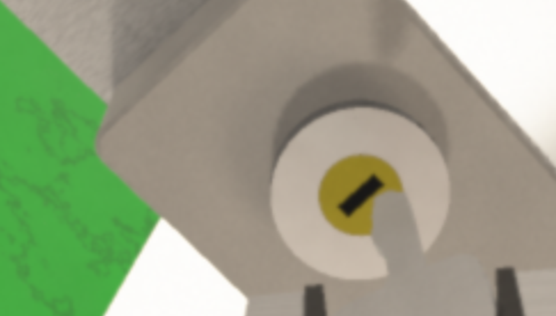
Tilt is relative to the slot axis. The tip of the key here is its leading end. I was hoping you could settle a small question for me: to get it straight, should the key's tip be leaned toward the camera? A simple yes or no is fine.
No
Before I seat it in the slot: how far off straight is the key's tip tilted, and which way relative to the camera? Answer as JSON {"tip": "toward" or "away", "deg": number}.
{"tip": "toward", "deg": 7}
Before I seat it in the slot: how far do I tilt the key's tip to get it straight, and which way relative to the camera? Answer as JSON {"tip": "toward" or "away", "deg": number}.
{"tip": "away", "deg": 7}
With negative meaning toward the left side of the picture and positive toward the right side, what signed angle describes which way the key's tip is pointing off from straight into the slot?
+3°
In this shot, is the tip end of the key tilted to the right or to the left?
It's tilted to the right.
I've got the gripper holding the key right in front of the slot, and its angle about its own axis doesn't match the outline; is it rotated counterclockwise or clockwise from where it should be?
It's rotated 16° clockwise from where it should be.
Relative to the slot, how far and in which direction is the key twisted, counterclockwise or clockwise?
It's twisted 16° clockwise.
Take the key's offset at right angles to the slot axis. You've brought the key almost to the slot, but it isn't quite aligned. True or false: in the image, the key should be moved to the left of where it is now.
True
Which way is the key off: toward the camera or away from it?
Toward the camera, 1.7 mm.
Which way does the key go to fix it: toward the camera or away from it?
Away from the camera, 1.7 mm.
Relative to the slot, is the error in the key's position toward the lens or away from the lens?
Toward the lens
